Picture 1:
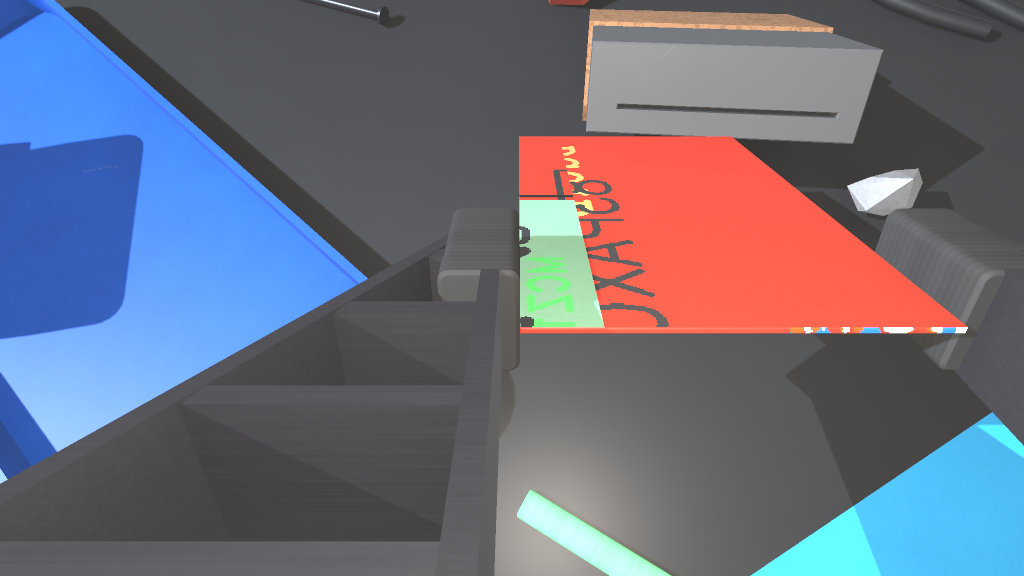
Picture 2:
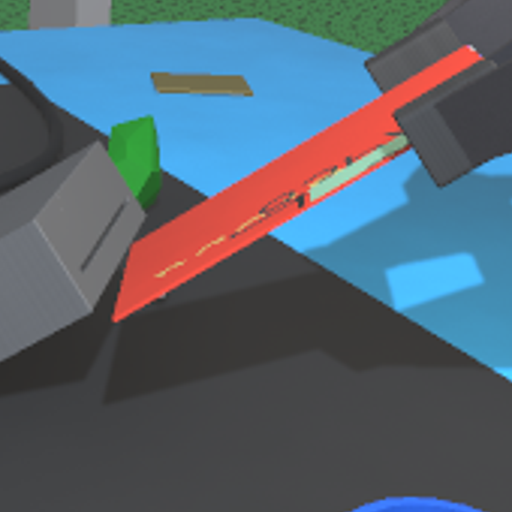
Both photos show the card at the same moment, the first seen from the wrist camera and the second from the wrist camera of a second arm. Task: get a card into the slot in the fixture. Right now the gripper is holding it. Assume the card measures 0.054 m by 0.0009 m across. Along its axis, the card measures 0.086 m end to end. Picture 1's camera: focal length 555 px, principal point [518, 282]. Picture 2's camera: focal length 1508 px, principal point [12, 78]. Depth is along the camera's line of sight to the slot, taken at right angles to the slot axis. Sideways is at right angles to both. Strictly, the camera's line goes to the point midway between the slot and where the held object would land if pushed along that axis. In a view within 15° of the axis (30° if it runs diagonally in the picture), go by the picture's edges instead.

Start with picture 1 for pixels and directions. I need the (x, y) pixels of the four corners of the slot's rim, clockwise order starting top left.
[621, 104], [833, 113], [832, 118], [621, 109]
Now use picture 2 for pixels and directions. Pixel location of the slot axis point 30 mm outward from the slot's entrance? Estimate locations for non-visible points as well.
[220, 169]
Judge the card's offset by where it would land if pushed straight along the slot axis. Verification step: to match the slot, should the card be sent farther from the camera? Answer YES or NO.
YES
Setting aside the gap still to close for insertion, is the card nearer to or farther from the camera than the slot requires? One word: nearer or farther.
nearer
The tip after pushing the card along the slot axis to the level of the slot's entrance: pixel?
[100, 293]
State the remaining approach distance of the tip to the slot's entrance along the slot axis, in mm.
6 mm
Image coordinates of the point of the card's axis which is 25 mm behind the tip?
[225, 220]
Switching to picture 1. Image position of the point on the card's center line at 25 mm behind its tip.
[644, 169]
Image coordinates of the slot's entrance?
[725, 111]
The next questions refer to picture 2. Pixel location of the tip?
[123, 280]
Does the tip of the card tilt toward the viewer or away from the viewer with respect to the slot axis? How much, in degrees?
toward, 6.4°
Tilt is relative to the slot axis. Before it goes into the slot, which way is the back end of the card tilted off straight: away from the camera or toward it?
The back end is tilted 6.4° away from the camera.
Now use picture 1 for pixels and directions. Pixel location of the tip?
[624, 137]
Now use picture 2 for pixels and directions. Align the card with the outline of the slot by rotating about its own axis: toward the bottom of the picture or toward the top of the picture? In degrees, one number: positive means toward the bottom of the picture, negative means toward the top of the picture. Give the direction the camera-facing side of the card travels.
-0.9
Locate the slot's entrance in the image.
[107, 232]
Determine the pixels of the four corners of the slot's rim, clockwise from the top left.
[126, 198], [128, 202], [84, 271], [81, 266]
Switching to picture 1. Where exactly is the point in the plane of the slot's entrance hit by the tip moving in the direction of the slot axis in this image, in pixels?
[623, 131]
